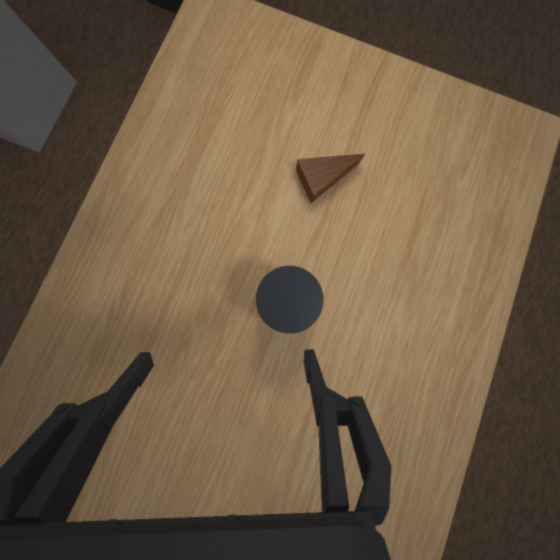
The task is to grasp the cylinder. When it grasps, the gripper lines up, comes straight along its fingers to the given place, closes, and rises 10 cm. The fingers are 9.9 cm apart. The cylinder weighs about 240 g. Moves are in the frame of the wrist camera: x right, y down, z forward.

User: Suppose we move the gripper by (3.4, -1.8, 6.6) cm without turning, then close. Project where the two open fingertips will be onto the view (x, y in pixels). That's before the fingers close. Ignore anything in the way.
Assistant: (228, 315) and (332, 314)

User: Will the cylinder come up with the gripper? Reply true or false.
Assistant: false

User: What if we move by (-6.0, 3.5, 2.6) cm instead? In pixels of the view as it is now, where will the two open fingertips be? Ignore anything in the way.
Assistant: (93, 391) and (223, 389)

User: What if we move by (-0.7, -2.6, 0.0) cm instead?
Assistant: (141, 318) and (293, 317)
